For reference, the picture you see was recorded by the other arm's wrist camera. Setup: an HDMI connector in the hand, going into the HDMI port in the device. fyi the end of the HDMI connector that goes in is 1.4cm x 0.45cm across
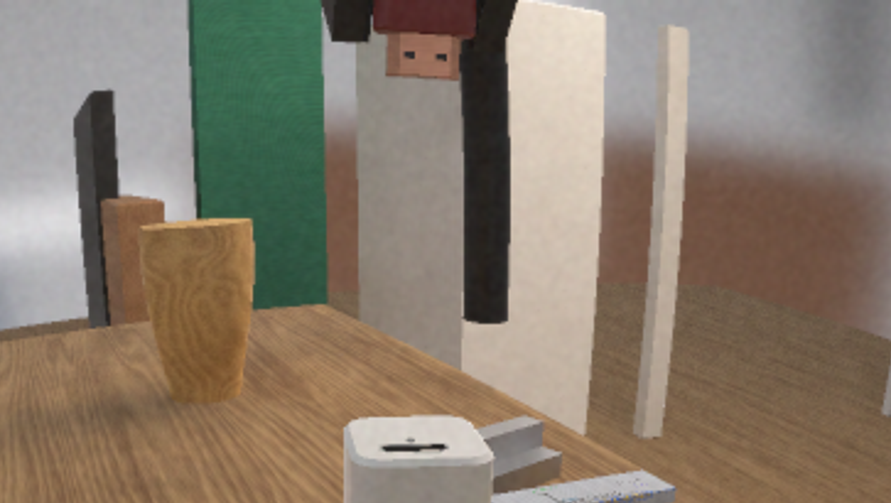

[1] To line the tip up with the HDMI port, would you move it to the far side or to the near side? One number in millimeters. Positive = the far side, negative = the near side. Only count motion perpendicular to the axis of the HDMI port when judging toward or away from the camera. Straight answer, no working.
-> 5.6
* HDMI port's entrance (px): [414, 448]
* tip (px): [422, 78]
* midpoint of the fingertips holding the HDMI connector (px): [426, 4]
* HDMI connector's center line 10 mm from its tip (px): [424, 29]
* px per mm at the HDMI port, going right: 4.5
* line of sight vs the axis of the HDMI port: 71°
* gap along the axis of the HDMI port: 79.8 mm
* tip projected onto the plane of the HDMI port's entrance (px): [419, 457]
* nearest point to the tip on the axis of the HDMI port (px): [416, 80]
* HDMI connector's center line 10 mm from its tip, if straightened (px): [422, 29]
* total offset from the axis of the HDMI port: 5.7 mm
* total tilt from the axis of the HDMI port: 2°
